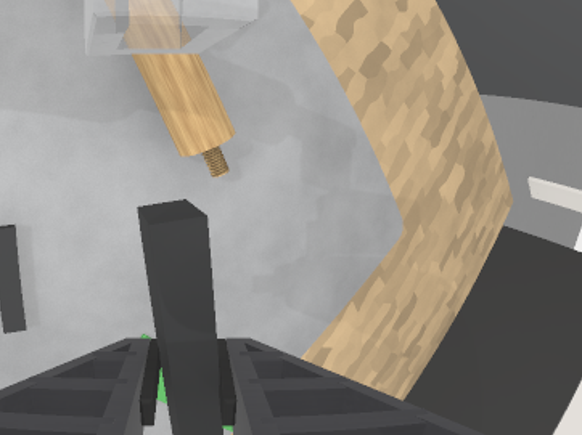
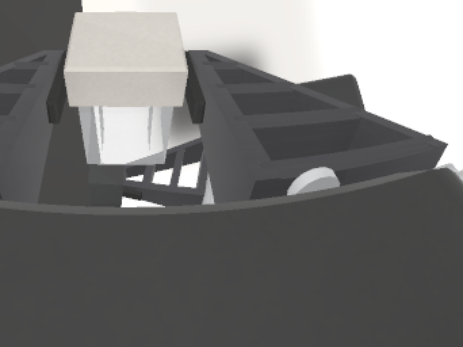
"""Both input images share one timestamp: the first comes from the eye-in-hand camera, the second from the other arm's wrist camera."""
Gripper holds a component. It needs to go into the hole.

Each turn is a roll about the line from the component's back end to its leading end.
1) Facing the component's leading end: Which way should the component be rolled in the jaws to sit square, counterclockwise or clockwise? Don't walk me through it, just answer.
clockwise
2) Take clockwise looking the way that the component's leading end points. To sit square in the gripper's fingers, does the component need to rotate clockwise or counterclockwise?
counterclockwise
